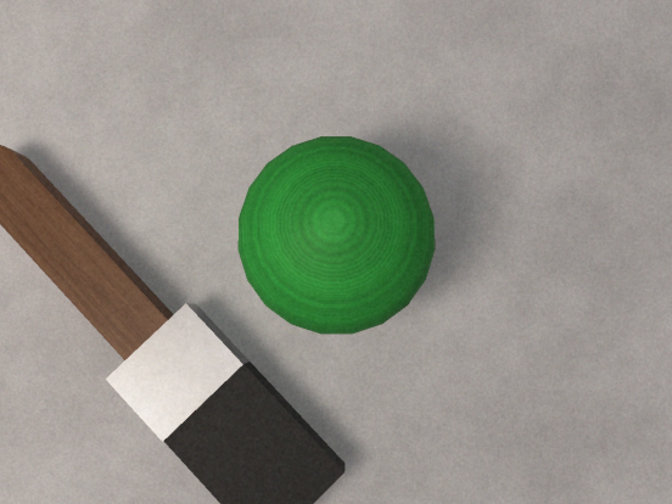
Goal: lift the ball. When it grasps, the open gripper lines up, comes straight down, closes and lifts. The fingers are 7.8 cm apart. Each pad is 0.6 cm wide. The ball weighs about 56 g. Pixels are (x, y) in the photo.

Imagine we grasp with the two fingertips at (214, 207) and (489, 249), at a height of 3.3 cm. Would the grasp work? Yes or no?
Yes
